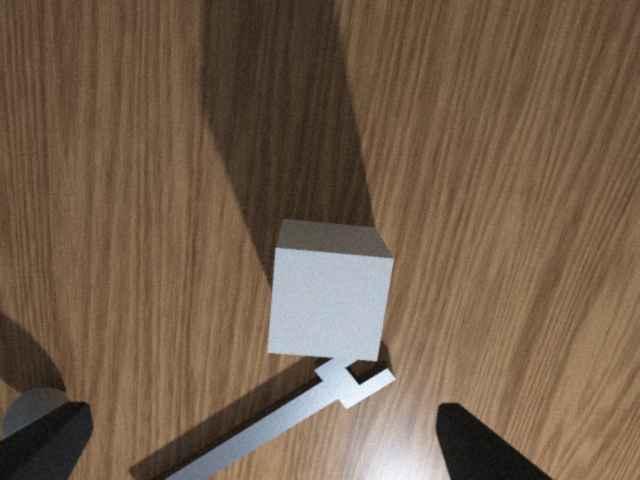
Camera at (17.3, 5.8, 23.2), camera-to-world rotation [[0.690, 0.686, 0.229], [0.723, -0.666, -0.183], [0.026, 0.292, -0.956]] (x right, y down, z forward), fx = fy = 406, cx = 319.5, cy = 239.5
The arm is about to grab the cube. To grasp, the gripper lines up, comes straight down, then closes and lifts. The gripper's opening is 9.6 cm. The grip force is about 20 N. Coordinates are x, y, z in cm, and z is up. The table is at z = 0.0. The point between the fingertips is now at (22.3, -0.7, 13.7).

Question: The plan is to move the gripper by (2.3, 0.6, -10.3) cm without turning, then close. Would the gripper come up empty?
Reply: No
